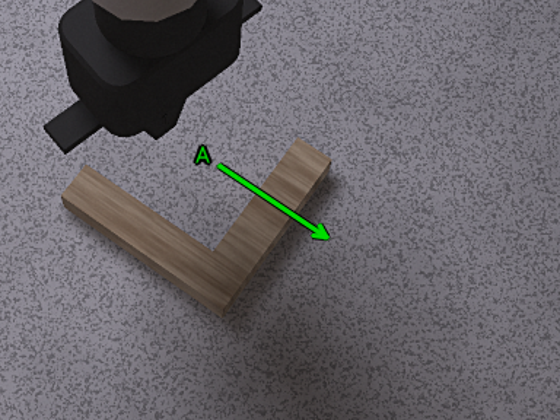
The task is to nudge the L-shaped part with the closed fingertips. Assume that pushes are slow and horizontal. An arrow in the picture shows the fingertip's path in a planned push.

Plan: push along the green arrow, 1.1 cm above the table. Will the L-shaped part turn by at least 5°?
Yes.
